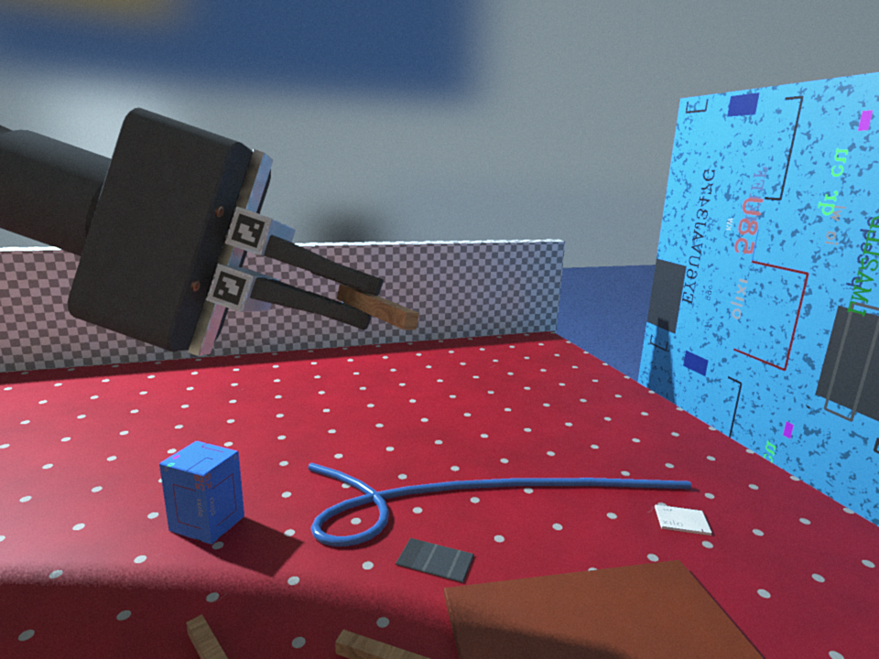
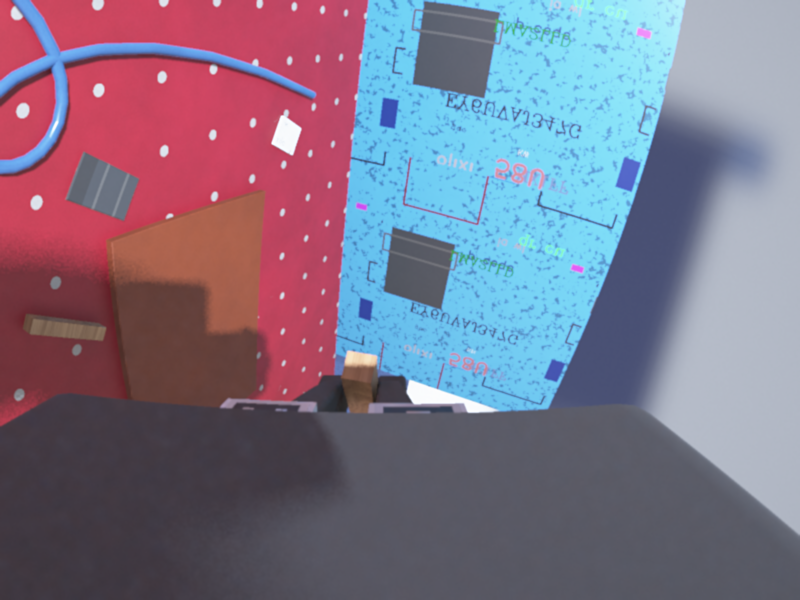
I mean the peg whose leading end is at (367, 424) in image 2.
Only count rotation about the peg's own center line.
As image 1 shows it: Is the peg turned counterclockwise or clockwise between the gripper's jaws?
Counterclockwise

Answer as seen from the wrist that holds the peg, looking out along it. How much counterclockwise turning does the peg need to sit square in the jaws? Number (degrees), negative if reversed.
10
